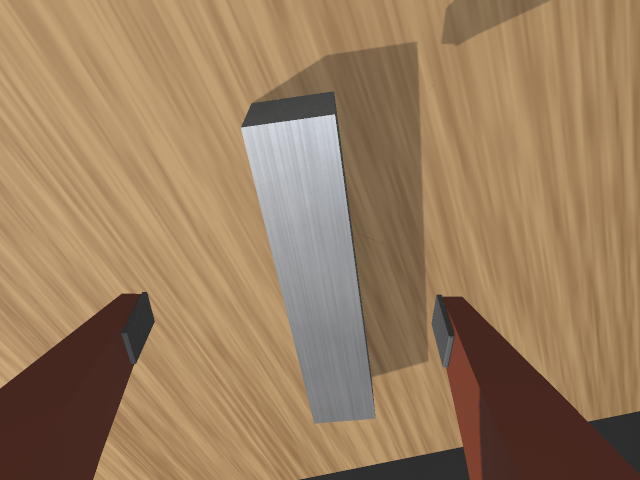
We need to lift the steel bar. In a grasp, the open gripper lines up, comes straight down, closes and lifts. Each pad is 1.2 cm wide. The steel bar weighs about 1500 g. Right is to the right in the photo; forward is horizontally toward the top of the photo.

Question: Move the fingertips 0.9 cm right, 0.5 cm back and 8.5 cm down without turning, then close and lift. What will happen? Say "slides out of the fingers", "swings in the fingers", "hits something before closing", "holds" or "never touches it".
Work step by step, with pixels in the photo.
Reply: Open fingertips: (231, 189) and (416, 190)
Their height above the table: 0.8 cm
Way in: clear.
The fingers overlap it by 2.2 cm from their tips.
Width at the pads: 3.6 cm
Once gripped, the pads press on it about 5° from head-on.
Weight: about 1500 g
Center of mass: (322, 283), 4.9 cm horizontally from the middle of where it's gripped
That's more twist than the pads can resist.
Answer: swings in the fingers
